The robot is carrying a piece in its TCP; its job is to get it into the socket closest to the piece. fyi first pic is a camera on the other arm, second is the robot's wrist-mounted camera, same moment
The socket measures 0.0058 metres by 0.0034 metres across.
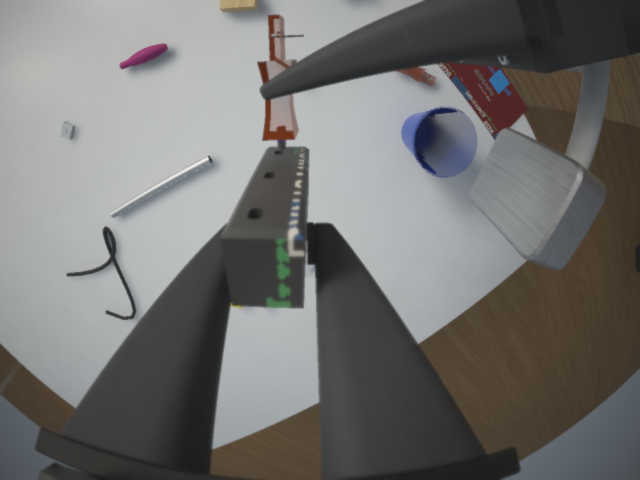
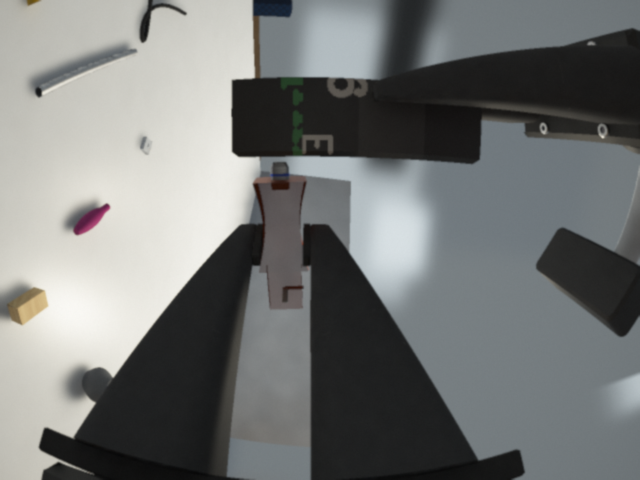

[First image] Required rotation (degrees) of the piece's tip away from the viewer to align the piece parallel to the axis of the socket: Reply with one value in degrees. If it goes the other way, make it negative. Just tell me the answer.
-1
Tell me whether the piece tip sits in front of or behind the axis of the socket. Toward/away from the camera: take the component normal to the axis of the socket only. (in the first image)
in front
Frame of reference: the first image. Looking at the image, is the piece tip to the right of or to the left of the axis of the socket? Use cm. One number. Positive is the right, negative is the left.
0.1
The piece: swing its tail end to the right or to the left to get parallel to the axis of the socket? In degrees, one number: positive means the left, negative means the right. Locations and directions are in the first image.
-2
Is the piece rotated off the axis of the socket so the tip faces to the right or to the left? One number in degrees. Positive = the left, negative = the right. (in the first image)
-2
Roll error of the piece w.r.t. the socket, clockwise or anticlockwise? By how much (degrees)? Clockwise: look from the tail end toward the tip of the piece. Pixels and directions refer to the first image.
3° clockwise
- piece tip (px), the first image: (282, 148)
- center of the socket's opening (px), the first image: (278, 152)
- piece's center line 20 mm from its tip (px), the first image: (279, 95)
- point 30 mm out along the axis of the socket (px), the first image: (278, 72)
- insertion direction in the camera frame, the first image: [-0.02, 0.86, 0.51]
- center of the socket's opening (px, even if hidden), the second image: (275, 155)
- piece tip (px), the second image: (279, 161)
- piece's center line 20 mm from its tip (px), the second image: (282, 226)
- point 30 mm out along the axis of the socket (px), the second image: (277, 251)
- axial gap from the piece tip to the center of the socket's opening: 0.2 cm
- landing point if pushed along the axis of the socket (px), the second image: (279, 155)
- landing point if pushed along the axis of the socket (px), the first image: (282, 153)
